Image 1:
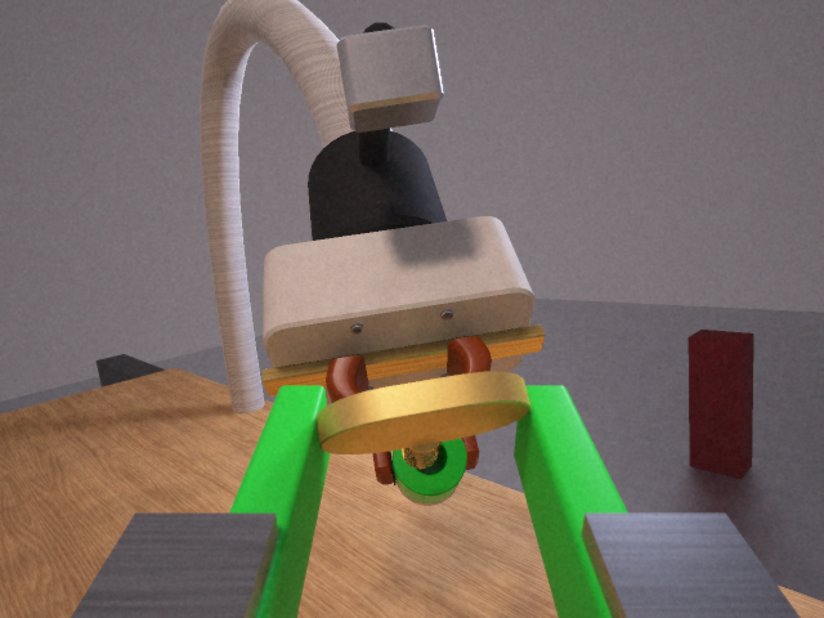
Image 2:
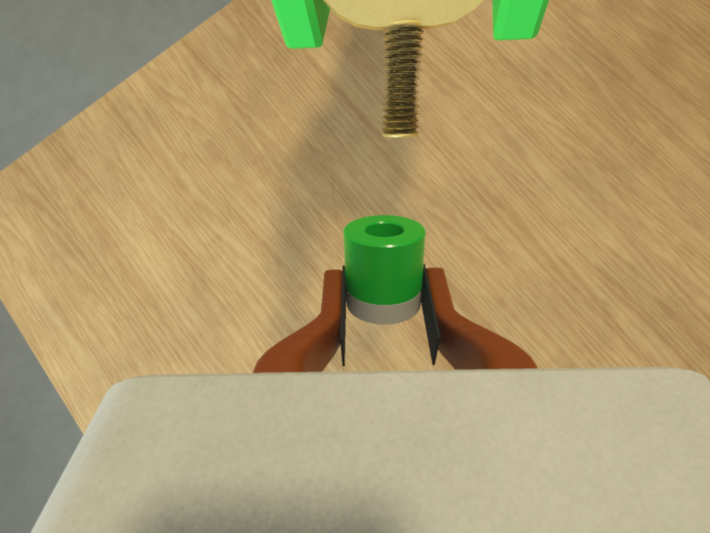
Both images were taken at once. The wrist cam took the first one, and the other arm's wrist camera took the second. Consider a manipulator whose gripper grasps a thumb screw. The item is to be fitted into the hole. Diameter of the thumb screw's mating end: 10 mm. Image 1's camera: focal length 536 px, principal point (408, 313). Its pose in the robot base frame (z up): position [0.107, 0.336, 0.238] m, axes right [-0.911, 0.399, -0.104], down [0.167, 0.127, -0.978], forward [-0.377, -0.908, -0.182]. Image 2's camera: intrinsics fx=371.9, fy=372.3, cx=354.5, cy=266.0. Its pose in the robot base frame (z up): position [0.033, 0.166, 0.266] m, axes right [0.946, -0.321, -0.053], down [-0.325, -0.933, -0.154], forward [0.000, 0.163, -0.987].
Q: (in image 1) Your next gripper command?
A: Swing the thumb screw's back end 2° up in the image, pivoting on its tip. Shift the thumb screw 3.5 mm right and 3.6 mm up in the image. Then slide it straight in.
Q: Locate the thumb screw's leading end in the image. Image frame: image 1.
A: (420, 450)
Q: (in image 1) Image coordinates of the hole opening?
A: (429, 456)
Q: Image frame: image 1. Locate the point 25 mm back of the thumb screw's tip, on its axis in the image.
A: (422, 431)
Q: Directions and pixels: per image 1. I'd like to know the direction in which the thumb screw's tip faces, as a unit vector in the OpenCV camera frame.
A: [0.00, 0.41, 0.91]
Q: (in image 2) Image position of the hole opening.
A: (384, 228)
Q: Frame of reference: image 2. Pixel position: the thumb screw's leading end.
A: (400, 135)
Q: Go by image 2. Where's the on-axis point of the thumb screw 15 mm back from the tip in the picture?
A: (402, 71)
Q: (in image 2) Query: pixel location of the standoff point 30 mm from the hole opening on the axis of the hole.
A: (385, 117)
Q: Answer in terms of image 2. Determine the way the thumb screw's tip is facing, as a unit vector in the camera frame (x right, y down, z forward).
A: [0.02, 0.90, 0.44]
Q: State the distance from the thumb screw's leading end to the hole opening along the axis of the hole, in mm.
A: 25.1
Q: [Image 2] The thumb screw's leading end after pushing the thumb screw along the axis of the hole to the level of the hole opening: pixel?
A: (397, 224)
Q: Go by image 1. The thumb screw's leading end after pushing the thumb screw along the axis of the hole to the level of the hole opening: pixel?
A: (418, 468)
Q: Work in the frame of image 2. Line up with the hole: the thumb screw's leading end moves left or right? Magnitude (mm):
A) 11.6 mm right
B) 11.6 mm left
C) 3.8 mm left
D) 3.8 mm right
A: C
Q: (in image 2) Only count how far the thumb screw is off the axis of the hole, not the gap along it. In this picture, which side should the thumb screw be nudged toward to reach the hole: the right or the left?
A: It should be nudged toward the left.
